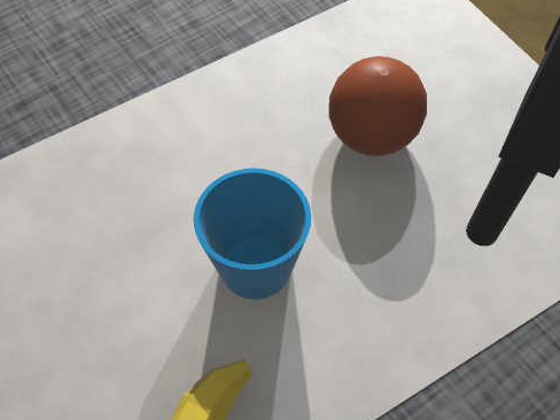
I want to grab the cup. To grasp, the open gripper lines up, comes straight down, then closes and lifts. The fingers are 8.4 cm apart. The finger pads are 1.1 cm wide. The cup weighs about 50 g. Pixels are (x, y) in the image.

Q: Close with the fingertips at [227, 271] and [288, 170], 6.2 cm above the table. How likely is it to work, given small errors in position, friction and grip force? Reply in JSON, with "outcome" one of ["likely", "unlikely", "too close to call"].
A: {"outcome": "too close to call"}
